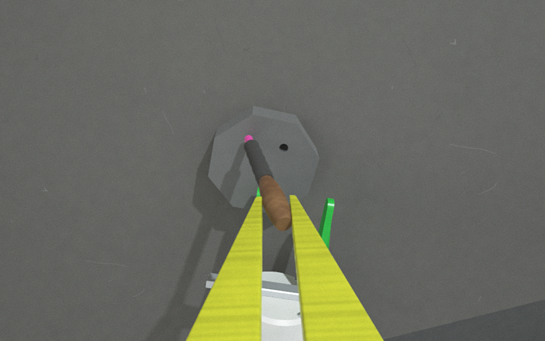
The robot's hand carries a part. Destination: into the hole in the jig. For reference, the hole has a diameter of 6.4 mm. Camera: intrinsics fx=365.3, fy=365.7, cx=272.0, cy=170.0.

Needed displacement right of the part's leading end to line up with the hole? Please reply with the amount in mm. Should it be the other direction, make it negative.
+24.1

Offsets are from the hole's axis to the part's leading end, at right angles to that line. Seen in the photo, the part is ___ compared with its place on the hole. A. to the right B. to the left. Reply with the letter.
B

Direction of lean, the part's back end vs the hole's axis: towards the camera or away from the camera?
Away

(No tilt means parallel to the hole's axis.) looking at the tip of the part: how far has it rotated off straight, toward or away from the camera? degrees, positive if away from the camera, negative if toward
-2°

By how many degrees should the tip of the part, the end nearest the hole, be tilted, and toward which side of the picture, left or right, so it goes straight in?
12° to the right

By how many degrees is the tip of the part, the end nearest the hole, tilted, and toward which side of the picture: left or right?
12° to the left

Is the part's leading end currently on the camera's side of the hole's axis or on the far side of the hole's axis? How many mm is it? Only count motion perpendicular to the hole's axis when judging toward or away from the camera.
Camera's side, 8.4 mm

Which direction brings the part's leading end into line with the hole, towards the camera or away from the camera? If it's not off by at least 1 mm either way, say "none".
Away
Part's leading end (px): (248, 138)
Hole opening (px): (283, 147)
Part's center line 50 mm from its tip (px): (263, 176)
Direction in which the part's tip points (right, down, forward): [-0.23, -0.49, 0.84]
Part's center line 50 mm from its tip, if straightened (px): (244, 175)
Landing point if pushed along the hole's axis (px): (248, 136)
